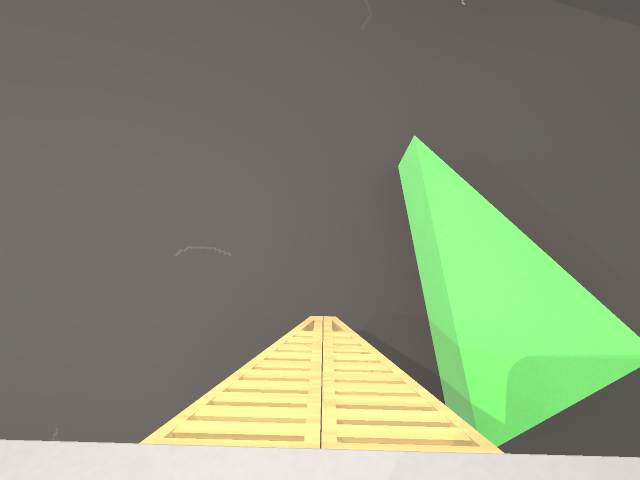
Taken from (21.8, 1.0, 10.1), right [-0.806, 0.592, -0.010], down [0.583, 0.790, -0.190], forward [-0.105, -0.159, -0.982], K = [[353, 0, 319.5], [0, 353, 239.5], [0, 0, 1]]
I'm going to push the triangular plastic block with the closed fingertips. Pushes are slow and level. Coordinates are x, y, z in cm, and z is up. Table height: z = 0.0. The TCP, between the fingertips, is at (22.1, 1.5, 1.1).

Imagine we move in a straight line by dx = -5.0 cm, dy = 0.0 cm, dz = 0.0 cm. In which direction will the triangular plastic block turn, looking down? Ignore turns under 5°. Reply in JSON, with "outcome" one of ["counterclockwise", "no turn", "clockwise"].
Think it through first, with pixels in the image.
The push goes from (322, 333) to (475, 217).
In the image, it goes mostly right.
The center of mass is at (494, 305).
The push's line passes above the center of mass.
Pushing right, above the center of mass, turns it clockwise.
Answer: {"outcome": "clockwise"}
